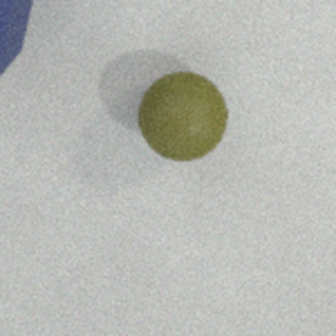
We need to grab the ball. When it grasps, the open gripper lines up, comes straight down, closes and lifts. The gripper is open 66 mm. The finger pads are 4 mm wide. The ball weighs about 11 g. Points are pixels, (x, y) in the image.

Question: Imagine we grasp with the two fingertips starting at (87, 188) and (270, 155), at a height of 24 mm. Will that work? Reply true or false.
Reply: false
